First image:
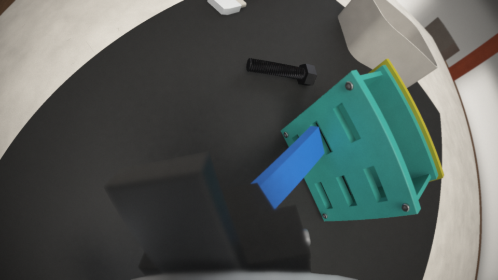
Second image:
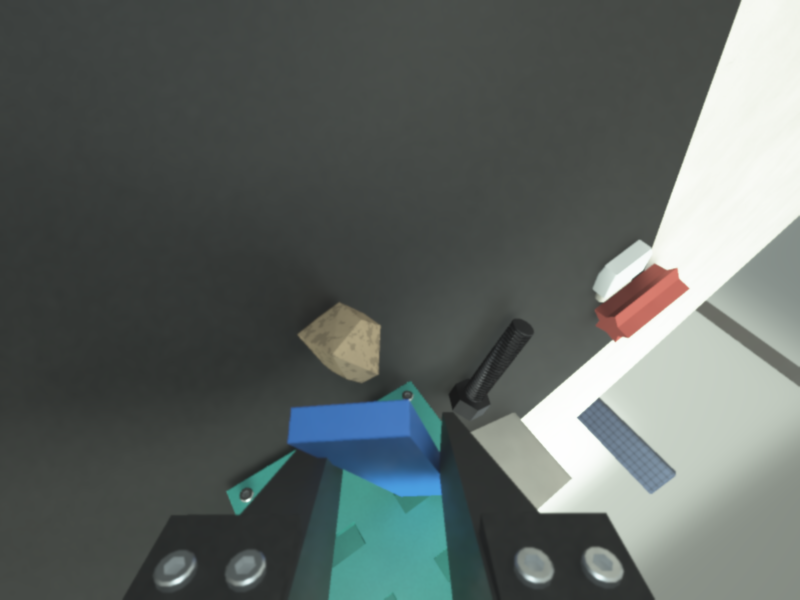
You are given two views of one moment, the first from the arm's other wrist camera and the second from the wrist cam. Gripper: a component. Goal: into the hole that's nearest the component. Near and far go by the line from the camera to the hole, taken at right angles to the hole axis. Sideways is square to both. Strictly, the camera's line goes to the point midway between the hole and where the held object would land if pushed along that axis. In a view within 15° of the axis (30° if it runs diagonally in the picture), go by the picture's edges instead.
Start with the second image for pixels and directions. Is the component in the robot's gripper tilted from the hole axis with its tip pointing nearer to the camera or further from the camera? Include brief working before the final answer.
Tip at (427, 486)
50 mm back along its center line: (402, 465)
If it were straight, that would be at (447, 432)
The difference has a component of 45.3 px nearer to the camera
At about 3.87 px/mm, that's 45.3 / 3.87 = 11.7 mm
Its rear end leans asin(11.7 / 50) = 14° that way, so its tip points further from the camera
Answer: Further
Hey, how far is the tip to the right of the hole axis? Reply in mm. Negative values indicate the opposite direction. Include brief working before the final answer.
Tip at (427, 486), hole at (423, 485)
Gap along the axis ≈ 4.5 mm
Pushed straight in, it lands at (426, 490)
Its miss has a component of 4.0 px to the right
Scale that way ≈ 2.84 px/mm
Offset = 4.0 / 2.84 = 1.4 mm
Answer: 1.4
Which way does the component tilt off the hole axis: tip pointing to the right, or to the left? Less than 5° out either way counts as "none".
Right
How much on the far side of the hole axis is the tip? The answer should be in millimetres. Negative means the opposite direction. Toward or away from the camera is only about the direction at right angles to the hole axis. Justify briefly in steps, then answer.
The second image: tip at (427, 486), hole at (423, 485)
The first image: tip at (318, 139), hole at (321, 138)
Let g be the gap along the axis, d the offset away from the second image's camera, and s the offset to the right in the second image
s ≈ 1.4 mm
In the second image it looks 0.2 mm out along the axis: 0.28 g + 0.96 d - 0.01 s = 0.2
In the first image it looks 2.1 mm out along the axis: 0.73 g + 0.4 d - 0.55 s = 2.1
Solving: g = 4.5 mm, d = -1.1 mm
Answer: -1.1
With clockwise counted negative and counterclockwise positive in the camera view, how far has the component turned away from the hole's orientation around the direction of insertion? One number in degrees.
-34°
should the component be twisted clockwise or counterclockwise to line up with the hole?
counterclockwise
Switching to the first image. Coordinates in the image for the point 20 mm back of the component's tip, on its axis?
(299, 159)
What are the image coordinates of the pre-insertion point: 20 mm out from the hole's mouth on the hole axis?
(298, 149)
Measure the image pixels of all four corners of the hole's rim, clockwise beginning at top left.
(309, 125), (316, 120), (332, 151), (325, 155)
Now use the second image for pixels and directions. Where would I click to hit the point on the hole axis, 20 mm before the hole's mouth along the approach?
(429, 468)
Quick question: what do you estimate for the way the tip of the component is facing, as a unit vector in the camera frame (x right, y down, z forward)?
[0.18, 0.48, 0.86]
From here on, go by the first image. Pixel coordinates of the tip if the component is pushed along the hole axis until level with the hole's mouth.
(322, 137)
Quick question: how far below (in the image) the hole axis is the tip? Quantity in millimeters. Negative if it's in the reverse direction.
0.0
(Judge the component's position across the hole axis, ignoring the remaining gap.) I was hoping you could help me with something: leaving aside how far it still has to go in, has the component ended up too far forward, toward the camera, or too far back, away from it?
forward
